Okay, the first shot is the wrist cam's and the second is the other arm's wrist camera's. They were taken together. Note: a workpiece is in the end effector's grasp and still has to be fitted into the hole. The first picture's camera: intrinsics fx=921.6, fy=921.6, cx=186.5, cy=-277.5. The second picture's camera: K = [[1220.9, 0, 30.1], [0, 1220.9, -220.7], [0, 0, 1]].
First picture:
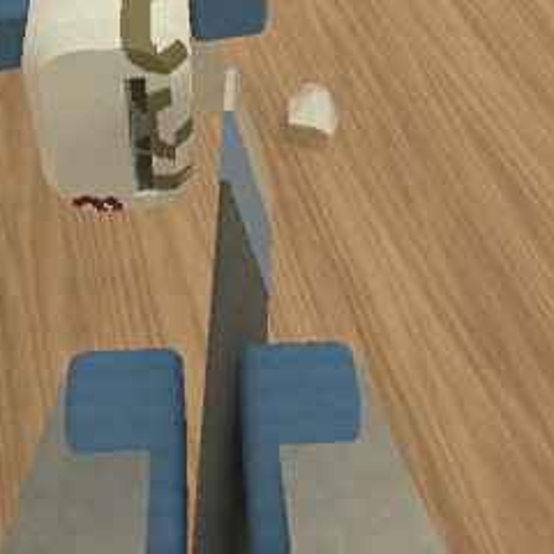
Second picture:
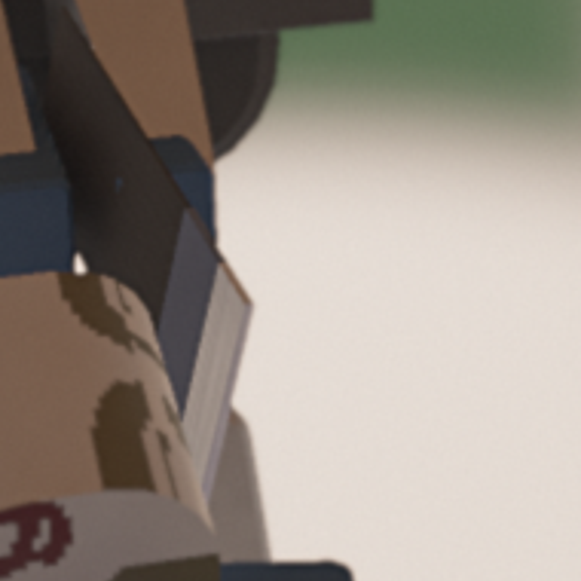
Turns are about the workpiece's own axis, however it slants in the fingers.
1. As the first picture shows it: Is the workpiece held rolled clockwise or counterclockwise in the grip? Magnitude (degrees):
counterclockwise, 12 deg
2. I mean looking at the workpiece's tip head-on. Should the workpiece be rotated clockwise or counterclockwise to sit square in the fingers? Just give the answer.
counterclockwise
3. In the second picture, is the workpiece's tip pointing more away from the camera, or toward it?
toward
